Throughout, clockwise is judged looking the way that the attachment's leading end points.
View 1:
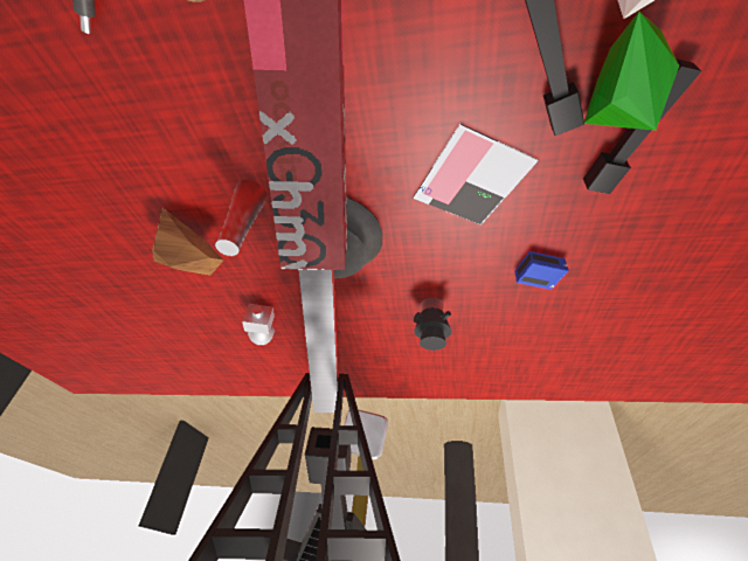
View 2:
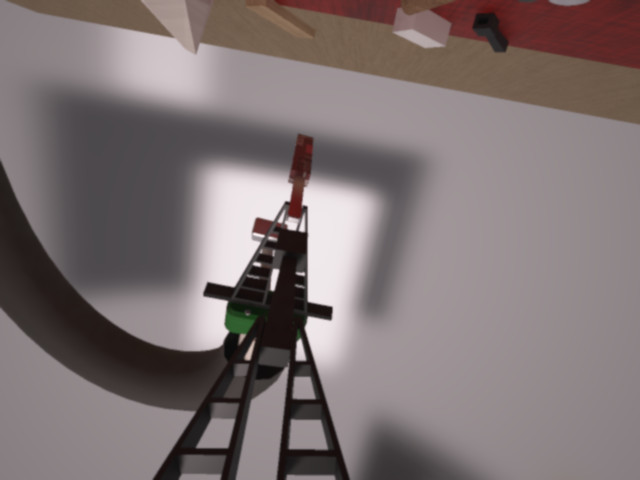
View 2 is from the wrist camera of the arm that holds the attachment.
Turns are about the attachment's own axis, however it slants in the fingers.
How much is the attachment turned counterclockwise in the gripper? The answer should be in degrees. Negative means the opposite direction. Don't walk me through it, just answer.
-9
